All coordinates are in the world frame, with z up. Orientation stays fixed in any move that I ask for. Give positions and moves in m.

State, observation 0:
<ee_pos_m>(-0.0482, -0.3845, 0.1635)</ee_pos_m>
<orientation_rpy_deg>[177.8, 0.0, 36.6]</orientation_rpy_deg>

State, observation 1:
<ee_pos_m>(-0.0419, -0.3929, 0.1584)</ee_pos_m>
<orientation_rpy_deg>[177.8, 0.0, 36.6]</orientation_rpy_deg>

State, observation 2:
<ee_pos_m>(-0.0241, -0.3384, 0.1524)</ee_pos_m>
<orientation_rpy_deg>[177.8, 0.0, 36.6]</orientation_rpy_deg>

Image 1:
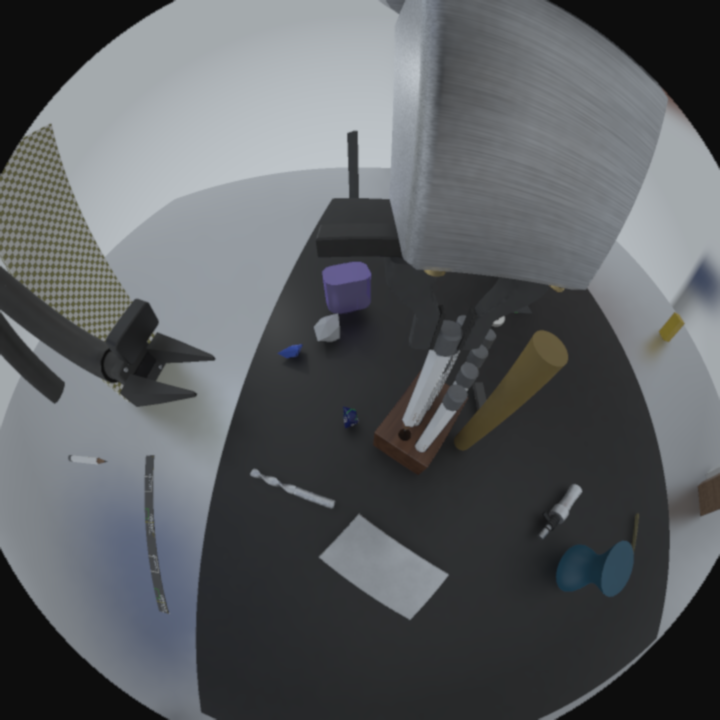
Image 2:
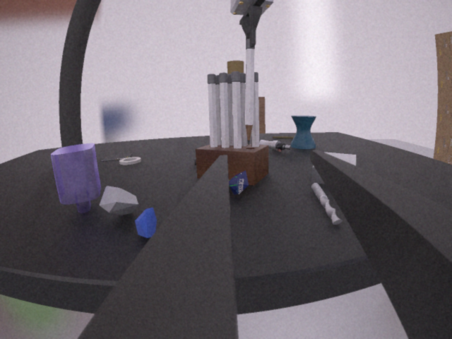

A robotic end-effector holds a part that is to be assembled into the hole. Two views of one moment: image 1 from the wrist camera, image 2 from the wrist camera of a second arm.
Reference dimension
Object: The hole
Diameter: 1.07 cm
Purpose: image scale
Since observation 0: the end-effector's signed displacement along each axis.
(0.0241, 0.0461, -0.0111)
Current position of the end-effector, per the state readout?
(-0.0241, -0.3384, 0.1524)
